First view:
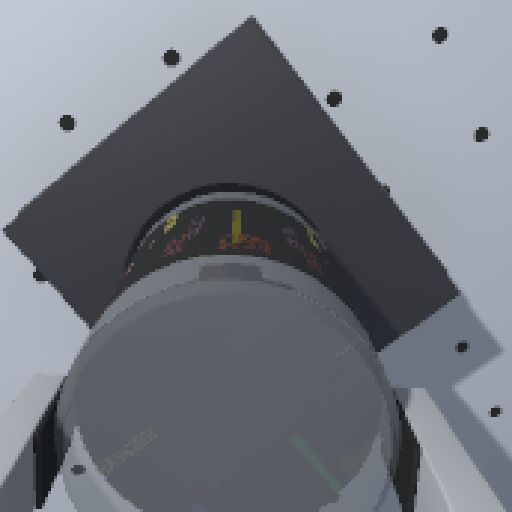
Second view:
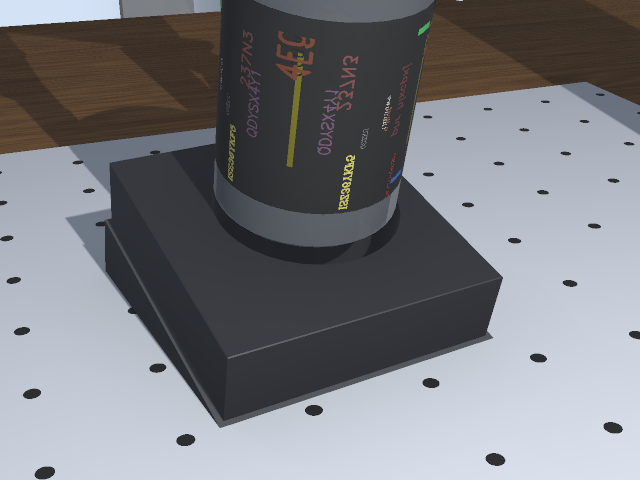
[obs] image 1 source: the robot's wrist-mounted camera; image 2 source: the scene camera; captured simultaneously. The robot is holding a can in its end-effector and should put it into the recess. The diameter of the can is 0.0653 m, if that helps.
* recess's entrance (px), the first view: (228, 288)
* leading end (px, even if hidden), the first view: (232, 293)
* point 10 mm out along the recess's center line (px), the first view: (228, 297)
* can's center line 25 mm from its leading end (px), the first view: (231, 318)
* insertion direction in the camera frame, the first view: [0.01, -0.27, 0.96]
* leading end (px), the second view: (305, 193)
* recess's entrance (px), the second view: (306, 203)
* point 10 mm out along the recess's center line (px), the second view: (309, 181)
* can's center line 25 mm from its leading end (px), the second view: (312, 133)
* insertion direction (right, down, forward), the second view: [-0.11, 0.78, 0.61]
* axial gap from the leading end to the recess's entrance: 4.1 mm
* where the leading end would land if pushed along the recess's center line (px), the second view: (303, 202)
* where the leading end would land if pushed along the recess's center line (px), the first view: (232, 289)

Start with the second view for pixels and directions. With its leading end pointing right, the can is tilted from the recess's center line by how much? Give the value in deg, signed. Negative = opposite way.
0

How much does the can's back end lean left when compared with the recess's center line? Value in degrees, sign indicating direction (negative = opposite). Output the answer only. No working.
0

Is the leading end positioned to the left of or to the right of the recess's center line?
left

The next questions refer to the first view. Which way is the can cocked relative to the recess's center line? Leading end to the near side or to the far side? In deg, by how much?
0 degrees

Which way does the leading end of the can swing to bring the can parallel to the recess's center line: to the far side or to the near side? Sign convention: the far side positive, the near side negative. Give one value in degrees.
0
